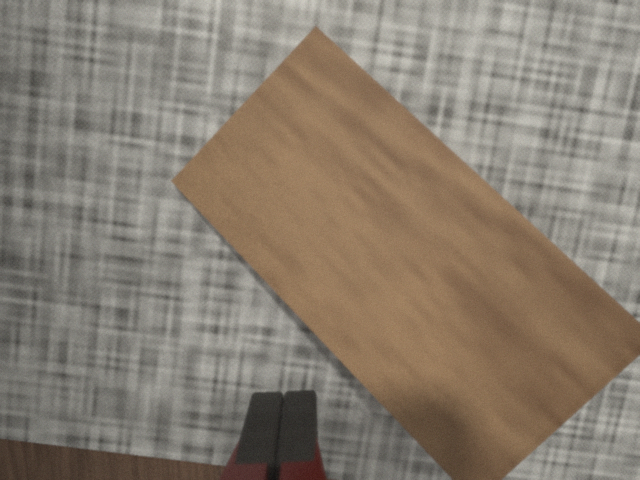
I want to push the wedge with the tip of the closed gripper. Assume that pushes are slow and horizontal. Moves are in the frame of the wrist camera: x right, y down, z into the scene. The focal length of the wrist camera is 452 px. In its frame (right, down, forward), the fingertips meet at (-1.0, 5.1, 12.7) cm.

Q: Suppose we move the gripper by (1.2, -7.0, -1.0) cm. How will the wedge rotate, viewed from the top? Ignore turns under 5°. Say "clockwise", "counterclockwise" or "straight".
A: clockwise

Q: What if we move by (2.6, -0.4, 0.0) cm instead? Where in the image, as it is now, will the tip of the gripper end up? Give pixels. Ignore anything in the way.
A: (377, 406)
